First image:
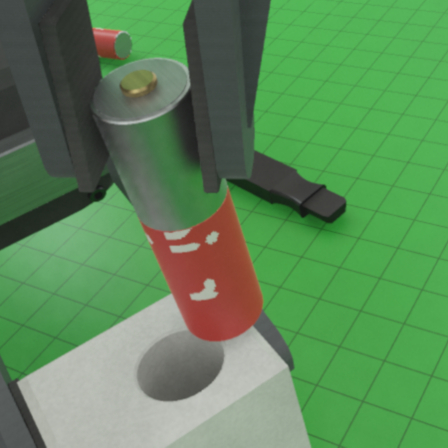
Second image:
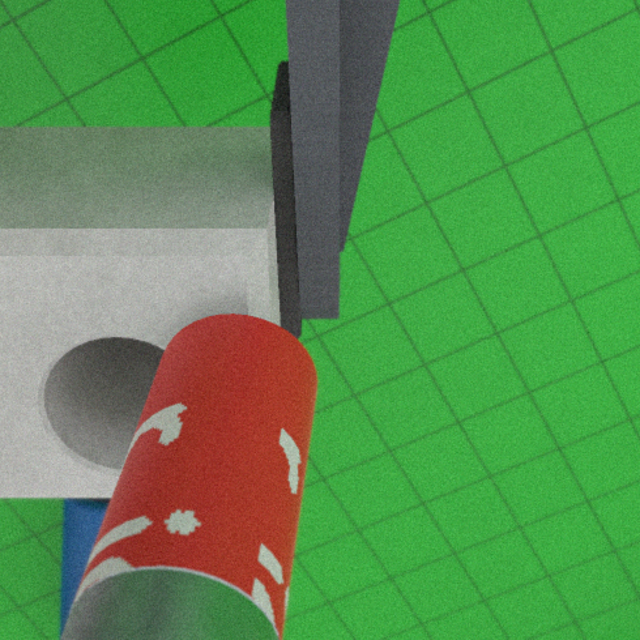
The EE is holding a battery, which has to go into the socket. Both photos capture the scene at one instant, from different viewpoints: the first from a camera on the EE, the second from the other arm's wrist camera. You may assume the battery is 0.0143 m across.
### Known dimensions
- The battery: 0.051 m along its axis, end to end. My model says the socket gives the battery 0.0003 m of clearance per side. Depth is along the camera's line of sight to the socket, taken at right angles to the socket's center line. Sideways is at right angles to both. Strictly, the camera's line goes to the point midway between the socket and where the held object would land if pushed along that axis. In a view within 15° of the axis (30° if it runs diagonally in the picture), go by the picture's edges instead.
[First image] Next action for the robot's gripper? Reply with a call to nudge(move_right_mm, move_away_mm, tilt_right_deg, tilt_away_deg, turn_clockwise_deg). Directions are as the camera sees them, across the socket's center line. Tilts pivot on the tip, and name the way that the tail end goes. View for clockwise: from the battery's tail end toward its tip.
nudge(-10.0, -6.7, 2, 6, 0)
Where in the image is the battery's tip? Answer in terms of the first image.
x=224, y=308
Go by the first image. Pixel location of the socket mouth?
x=180, y=362
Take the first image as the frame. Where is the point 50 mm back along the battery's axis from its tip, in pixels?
x=140, y=87
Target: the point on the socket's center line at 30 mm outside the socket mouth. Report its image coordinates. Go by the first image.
x=126, y=230
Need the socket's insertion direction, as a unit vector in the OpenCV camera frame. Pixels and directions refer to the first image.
[0.14, 0.80, 0.58]
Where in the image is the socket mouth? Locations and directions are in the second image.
x=123, y=408
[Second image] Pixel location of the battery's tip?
x=239, y=376
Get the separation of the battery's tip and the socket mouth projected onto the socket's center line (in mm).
1 mm
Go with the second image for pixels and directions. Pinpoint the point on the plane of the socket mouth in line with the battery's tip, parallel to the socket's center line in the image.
x=241, y=368
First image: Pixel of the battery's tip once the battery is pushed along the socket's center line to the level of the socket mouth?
x=225, y=313
